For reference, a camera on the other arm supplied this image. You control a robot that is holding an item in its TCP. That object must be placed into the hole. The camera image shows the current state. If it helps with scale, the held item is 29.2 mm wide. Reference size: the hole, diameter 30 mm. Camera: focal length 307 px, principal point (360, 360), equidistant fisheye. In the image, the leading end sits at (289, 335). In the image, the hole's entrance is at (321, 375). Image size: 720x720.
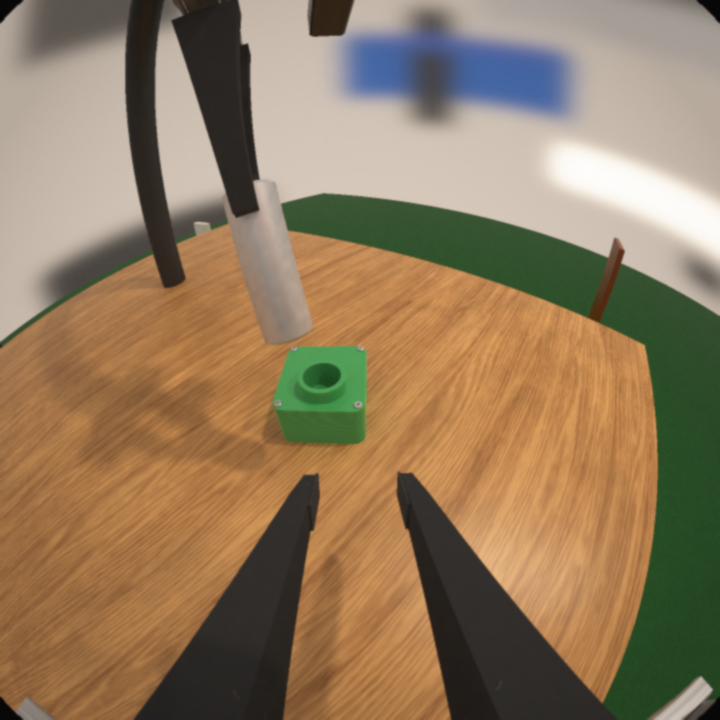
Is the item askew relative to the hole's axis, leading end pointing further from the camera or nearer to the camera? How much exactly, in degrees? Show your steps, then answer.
If it were straight, the item would be seen about 56° from end-on
It's seen about 73° from end-on
Its top leans 73 - 56 = 17° further from the camera, so its leading end points nearer to the camera
=> nearer, 17°
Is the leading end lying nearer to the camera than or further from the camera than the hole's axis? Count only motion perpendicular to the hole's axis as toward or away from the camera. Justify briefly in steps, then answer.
Leading end at (289, 335), hole at (321, 375)
Gap along the axis ≈ 60.5 mm
Pushed straight in, it lands at (304, 406)
Its miss has a component of 27.6 px nearer to the camera
Scale that way ≈ 0.96 px/mm
Offset = 27.6 / 0.96 = 28.8 mm
=> nearer
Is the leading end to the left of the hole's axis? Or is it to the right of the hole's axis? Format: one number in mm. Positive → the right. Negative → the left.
-16.7
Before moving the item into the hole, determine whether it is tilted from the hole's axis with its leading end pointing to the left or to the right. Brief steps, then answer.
Leading end at (289, 335)
50 mm back along its center line: (264, 250)
If it were straight, that would be at (275, 252)
The difference has a component of 12.3 px to the left
At about 1.95 px/mm, that's 12.3 / 1.95 = 6.3 mm
Its top leans asin(6.3 / 50) = 7° that way, so its leading end points to the right
=> right
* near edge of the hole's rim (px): (324, 388)
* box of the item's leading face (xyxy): [268, 326, 310, 345]
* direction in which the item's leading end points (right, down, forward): [0.21, 0.88, 0.43]
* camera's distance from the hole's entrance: 23.6 cm
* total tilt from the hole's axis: 18°
